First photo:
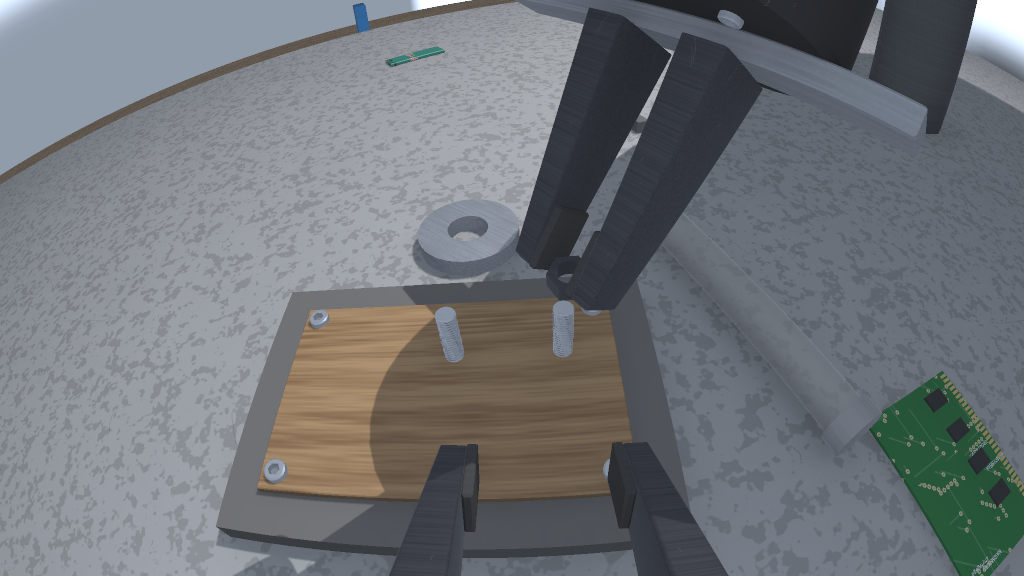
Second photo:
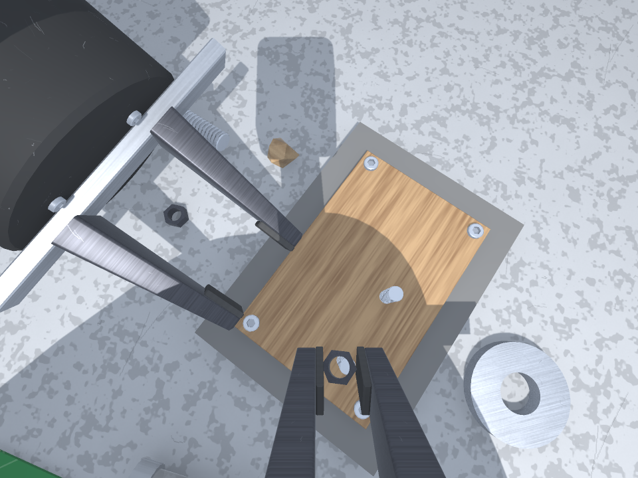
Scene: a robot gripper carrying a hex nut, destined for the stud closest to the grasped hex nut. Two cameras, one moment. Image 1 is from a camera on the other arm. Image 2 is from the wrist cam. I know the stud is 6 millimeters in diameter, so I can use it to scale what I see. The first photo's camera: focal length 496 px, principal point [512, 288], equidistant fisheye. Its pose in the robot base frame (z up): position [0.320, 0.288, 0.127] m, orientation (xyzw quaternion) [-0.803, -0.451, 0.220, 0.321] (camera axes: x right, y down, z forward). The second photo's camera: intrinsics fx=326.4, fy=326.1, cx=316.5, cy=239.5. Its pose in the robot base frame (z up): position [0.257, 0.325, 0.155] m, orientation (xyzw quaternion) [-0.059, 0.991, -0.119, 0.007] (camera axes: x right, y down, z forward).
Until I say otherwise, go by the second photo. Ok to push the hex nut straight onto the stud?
No. Swing the hex nut's tail end 7 degrees to the right and 7 degrees toward the bottom of the picture, pivoting on its leading end. Move the hex nut 3.7 mm to the right and 1.5 mm toward the bottom of the picture. Then guide it straight on.
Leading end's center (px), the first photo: [569, 284]
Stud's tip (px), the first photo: [563, 307]
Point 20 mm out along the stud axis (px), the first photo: [564, 251]
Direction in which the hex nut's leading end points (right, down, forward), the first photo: [0.09, 0.58, 0.81]
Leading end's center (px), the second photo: [339, 367]
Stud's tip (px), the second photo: [347, 366]
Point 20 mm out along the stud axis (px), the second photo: [353, 375]
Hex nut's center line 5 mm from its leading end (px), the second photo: [338, 367]
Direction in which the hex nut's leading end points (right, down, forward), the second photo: [0.12, 0.36, 0.93]
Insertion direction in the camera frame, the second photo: [0.00, 0.24, 0.97]
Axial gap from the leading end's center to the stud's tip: 12.4 mm
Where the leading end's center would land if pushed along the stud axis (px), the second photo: [337, 362]
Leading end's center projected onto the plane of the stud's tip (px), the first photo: [568, 318]
